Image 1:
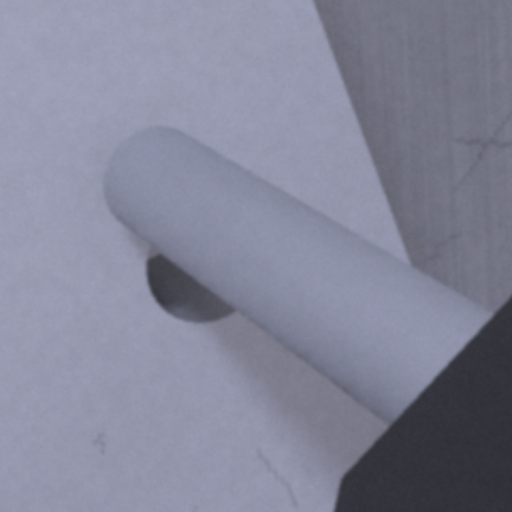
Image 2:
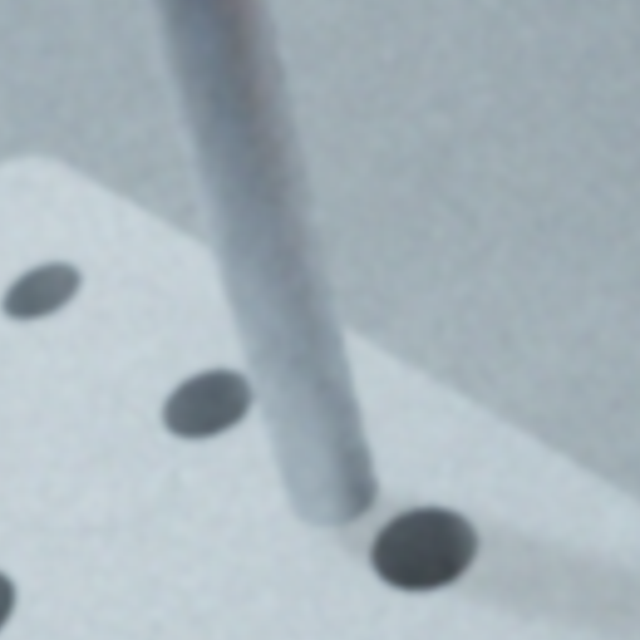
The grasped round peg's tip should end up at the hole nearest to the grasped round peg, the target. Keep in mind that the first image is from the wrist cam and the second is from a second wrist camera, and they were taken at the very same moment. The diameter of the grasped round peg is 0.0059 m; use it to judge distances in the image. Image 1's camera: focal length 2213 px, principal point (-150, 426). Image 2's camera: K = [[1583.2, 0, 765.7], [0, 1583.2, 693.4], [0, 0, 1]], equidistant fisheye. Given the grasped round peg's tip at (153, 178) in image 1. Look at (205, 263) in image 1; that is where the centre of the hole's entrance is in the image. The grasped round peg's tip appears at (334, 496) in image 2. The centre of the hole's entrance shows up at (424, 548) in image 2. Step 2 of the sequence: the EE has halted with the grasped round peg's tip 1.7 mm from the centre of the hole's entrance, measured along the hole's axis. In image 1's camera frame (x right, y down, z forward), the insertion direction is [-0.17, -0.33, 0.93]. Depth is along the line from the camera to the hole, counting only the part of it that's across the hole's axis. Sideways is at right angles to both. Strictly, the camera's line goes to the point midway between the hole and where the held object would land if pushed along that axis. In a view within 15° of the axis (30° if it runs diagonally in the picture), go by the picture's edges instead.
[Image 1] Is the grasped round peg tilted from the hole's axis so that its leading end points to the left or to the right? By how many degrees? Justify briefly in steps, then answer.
Leading end at (153, 178)
30 mm back along its center line: (388, 335)
If it were straight, that would be at (369, 336)
The difference has a component of 18.8 px to the right
At about 22.6 px/mm, that's 18.8 / 22.6 = 0.8 mm
Its back end leans asin(0.8 / 30) = 2° that way, so its leading end points to the left
Final answer: Left, 2 degrees
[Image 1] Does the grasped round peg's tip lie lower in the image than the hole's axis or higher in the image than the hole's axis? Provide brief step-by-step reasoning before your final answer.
Leading end at (153, 178), hole at (205, 263)
Gap along the axis ≈ 1.7 mm
Pushed straight in, it lands at (143, 171)
Its miss has a component of 94.9 px toward the top of the picture
Scale that way ≈ 17.51 px/mm
Offset = 94.9 / 17.51 = 5.4 mm
Final answer: Higher
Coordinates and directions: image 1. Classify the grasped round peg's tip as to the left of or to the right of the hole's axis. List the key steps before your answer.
Leading end at (153, 178), hole at (205, 263)
Gap along the axis ≈ 1.7 mm
Pushed straight in, it lands at (143, 171)
Its miss has a component of 66.9 px to the left
Scale that way ≈ 17.25 px/mm
Offset = 66.9 / 17.25 = 3.9 mm
Final answer: Left
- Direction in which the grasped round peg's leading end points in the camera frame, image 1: [-0.20, -0.32, 0.92]
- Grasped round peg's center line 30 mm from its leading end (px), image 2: (231, 105)
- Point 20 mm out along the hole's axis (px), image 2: (361, 314)
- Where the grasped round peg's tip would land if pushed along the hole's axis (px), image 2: (339, 513)
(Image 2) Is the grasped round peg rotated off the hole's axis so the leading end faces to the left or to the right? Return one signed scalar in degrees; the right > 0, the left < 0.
-2
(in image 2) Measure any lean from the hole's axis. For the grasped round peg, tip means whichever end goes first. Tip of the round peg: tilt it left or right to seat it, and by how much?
Right by 2°
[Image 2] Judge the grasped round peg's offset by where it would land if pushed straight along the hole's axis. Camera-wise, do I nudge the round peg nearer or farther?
nearer
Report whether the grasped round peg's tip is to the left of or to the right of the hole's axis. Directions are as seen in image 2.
Left
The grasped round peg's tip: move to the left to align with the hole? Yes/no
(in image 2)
No
